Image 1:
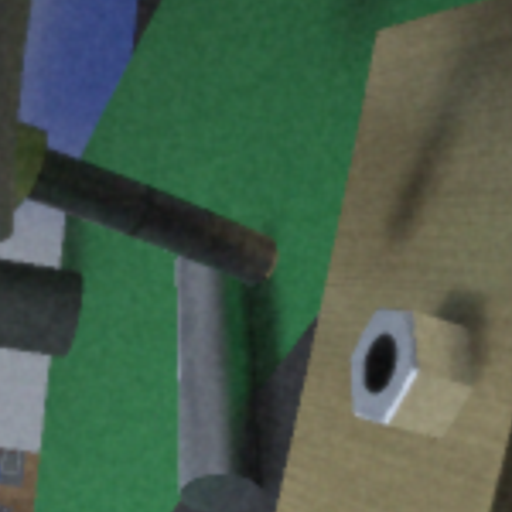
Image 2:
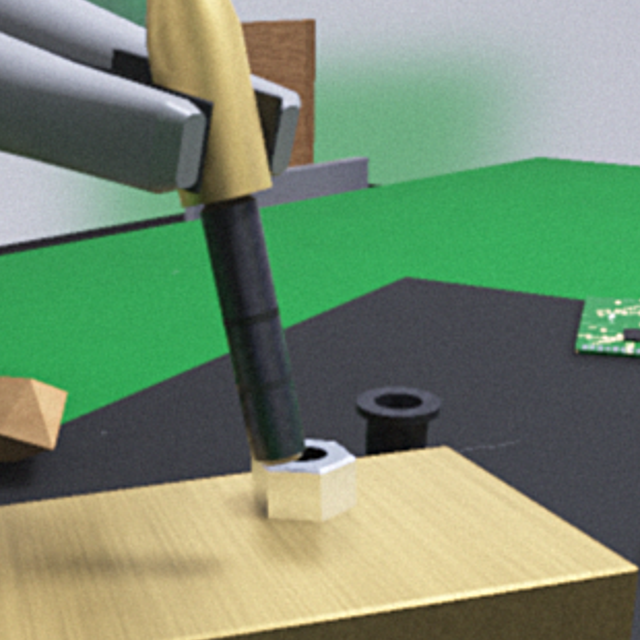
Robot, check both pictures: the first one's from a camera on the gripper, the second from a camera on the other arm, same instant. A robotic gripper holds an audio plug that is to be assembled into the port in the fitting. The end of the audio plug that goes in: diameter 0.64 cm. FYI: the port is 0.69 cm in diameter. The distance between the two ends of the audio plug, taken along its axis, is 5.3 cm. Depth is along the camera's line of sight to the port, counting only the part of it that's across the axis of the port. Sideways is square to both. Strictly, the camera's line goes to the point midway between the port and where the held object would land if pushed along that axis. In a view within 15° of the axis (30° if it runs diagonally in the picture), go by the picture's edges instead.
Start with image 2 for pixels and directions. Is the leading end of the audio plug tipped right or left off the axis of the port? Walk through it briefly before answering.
Leading end at (280, 459)
30 mm back along its center line: (226, 196)
If it were straight, that would be at (274, 190)
The difference has a component of 48.2 px left
At about 9.49 px/mm, that's 48.2 / 9.49 = 5.1 mm
Its rear end leans asin(5.1 / 30) = 10° that way, so its leading end points right
So: right
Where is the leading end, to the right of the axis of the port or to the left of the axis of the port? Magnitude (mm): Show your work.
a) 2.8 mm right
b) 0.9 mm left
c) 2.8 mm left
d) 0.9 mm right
Leading end at (280, 459), port at (302, 454)
Gap along the axis ≈ 6.7 mm
Pushed straight in, it lands at (281, 512)
Its miss has a component of 21.9 px left
Scale that way ≈ 7.93 px/mm
Offset = 21.9 / 7.93 = 2.8 mm
So: c
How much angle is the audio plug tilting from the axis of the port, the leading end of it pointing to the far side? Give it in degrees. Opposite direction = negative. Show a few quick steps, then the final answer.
If it were straight, the audio plug would be seen about 71° from end-on
It's seen about 73° from end-on
Its rear end leans 73 - 71 = 2° to the far side, so its leading end points to the near side
So: -2
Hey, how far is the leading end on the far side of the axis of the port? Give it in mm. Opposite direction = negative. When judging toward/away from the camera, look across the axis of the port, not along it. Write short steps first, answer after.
Image 2: leading end at (280, 459), port at (302, 454)
Image 1: leading end at (267, 263), port at (380, 363)
Let g be the gap along the axis, d the offset away from image 2's camera, and s the offset to the right in image 2
s ≈ -2.8 mm
In image 2 it looks -0.6 mm out along the axis: 0.94 g + 0.33 d = -0.6
In image 1 it looks 15.2 mm out along the axis: 0.88 g - 0.46 d + 0.13 s = 15.2
Solving: g = 6.7 mm, d = -21.0 mm
So: -21.0
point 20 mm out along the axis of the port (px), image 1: (202, 320)
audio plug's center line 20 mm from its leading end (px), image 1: (112, 200)
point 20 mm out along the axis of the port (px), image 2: (300, 308)
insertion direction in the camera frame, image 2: [0.07, 0.93, 0.35]
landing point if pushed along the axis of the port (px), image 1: (318, 277)
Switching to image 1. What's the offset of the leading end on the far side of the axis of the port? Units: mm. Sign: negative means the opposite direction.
19.6
